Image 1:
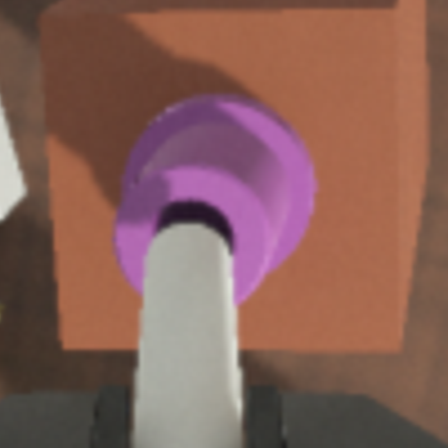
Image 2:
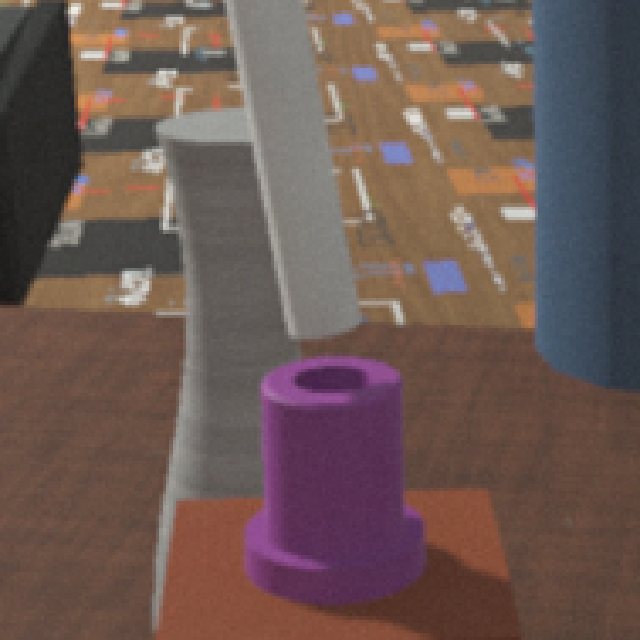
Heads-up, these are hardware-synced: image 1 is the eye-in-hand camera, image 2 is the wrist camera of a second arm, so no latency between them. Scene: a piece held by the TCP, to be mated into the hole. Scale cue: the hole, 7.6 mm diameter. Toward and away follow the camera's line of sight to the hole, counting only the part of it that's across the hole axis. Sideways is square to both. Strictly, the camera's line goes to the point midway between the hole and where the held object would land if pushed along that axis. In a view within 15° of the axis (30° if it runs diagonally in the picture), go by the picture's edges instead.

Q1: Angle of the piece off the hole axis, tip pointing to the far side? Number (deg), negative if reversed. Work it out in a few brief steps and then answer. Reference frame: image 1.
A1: Tip at (188, 264)
30 mm back along its center line: (188, 395)
If it were straight, that would be at (119, 395)
The difference has a component of 30.1 px to the near side
At about 13.64 px/mm, that's 30.1 / 13.64 = 2.2 mm
Its rear end leans asin(2.2 / 30) = 4° that way, so its tip points to the far side
Answer: 4
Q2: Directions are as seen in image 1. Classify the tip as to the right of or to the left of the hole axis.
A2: right
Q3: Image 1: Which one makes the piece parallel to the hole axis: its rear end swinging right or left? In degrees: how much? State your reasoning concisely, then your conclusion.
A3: Tip at (188, 264)
30 mm back along its center line: (188, 395)
If it were straight, that would be at (119, 395)
The difference has a component of 60.5 px right
At about 14.86 px/mm, that's 60.5 / 14.86 = 4.1 mm
Its rear end leans asin(4.1 / 30) = 8° that way, so its tip points left
Answer: 8 degrees left
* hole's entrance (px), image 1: (191, 241)
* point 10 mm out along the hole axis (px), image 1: (171, 276)
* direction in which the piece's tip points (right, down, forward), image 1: [0.00, -0.42, 0.91]
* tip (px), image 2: (325, 325)
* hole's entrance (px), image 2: (332, 379)
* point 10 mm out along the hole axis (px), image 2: (330, 279)
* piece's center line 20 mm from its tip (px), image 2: (287, 124)
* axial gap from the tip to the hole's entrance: 5.3 mm
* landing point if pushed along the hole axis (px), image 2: (326, 378)
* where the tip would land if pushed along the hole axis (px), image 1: (197, 245)
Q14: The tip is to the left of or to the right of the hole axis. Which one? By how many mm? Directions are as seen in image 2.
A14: 0.6 mm left
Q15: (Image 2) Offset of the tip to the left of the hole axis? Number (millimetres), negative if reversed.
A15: 0.6
